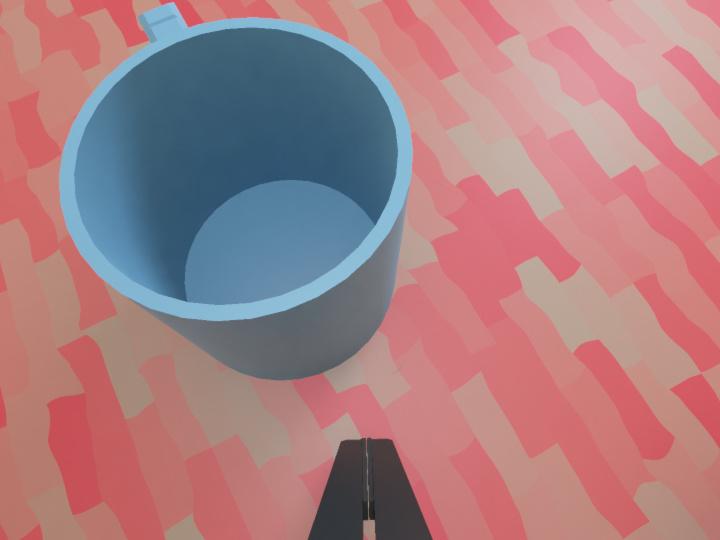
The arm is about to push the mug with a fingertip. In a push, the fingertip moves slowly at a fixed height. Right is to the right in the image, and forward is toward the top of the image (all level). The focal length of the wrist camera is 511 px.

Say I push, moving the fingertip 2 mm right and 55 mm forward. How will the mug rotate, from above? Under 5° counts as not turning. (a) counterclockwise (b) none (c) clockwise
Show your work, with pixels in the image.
The push goes from (366, 446) to (370, 289).
In the image, it goes mostly up.
The center of mass is at (264, 220). Projected to the push's height, it's at (278, 254).
The push's line passes right of the center of mass.
Pushing up, right of the center of mass, turns it counterclockwise.
Answer: a
